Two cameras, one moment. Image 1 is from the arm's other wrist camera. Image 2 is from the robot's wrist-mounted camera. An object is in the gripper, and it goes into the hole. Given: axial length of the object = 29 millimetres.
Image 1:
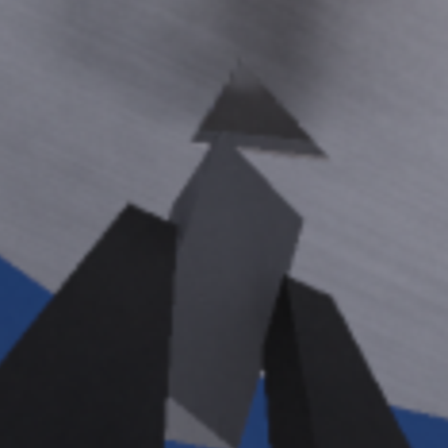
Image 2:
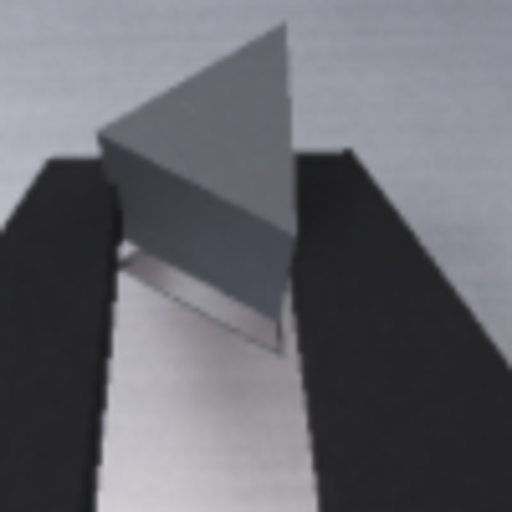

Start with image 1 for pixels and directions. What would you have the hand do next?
It's lined up and straight, so push it straight in.
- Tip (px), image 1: [232, 186]
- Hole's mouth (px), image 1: [252, 123]
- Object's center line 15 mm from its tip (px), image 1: [194, 300]
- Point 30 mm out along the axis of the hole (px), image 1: [177, 350]
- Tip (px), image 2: [224, 236]
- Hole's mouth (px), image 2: [223, 262]
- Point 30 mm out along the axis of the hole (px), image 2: [226, 161]
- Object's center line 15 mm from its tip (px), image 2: [225, 185]
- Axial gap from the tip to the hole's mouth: 9.1 mm
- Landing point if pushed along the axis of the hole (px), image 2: [223, 262]
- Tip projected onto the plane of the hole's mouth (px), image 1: [252, 123]
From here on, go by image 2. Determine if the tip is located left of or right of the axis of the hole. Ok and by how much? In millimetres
0.0 mm
